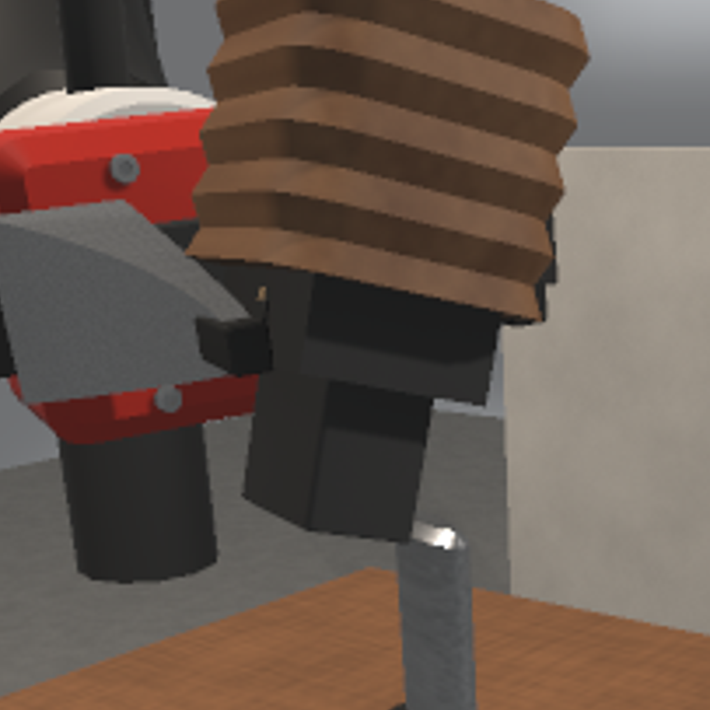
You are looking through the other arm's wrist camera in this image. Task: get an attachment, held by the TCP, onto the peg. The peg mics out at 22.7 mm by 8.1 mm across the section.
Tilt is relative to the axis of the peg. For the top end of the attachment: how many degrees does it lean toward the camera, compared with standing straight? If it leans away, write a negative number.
-8°
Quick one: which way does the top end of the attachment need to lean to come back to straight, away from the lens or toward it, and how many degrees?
Toward the lens, 8°
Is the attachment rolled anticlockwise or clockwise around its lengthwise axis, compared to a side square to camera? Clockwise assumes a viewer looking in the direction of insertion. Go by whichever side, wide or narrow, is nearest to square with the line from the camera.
Anticlockwise
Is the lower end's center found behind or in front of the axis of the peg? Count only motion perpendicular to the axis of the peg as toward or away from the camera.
In front
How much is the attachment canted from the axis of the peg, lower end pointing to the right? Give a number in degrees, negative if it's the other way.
-13
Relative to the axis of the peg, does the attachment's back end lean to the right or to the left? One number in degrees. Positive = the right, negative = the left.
+13
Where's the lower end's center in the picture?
(322, 520)
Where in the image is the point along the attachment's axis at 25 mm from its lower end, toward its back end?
(347, 354)
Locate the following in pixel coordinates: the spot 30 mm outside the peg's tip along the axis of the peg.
(419, 325)
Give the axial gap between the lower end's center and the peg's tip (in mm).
3.0 mm
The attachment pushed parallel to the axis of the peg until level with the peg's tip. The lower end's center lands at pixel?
(324, 539)
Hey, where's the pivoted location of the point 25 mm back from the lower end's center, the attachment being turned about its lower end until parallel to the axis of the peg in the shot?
(308, 353)
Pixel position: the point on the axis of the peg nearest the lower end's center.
(429, 500)
